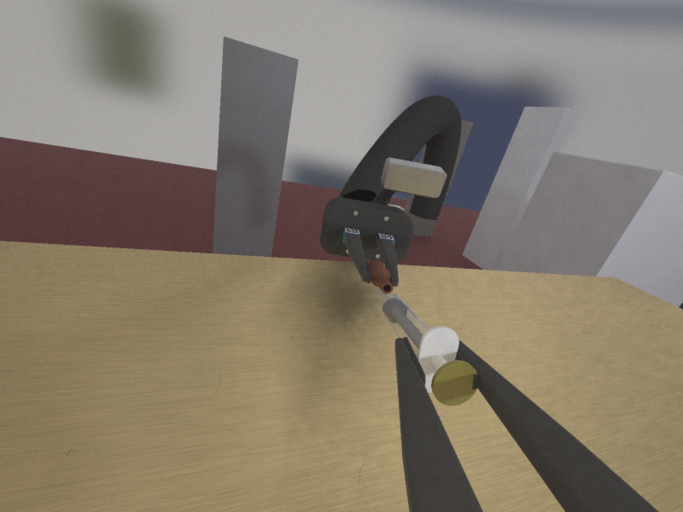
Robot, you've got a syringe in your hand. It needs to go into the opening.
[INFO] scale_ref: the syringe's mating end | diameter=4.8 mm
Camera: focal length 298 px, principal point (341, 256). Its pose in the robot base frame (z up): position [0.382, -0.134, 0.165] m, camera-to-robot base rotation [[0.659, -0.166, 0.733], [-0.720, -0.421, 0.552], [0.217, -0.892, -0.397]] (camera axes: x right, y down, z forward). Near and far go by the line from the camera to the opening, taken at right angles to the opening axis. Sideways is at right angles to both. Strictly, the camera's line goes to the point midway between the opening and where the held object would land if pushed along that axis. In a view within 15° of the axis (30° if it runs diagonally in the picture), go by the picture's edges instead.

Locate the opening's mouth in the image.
(386, 288)

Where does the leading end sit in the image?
(379, 291)

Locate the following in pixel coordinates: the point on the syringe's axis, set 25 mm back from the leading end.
(390, 305)

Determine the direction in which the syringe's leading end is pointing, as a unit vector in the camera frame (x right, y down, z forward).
[-0.14, -0.20, 0.97]

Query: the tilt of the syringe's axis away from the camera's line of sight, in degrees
24.3°

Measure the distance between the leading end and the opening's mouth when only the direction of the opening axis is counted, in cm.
0.04 cm

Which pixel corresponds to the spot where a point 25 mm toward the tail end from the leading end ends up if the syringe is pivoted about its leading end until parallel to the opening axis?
(386, 305)

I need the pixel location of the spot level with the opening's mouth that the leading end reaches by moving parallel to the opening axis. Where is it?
(379, 291)

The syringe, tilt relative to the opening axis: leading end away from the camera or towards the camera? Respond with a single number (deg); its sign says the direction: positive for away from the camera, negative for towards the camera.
-3.0

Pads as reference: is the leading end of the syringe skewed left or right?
left

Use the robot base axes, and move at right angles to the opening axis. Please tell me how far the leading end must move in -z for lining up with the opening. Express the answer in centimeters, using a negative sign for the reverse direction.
-0.33

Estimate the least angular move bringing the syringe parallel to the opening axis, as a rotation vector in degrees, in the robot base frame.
[0, -2, -6]

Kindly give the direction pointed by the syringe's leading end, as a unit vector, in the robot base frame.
[0.65, 0.72, -0.23]

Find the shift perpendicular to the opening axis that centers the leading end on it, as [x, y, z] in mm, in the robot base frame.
[3.6, -2.9, 3.3]

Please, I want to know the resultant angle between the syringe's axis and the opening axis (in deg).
6.1°
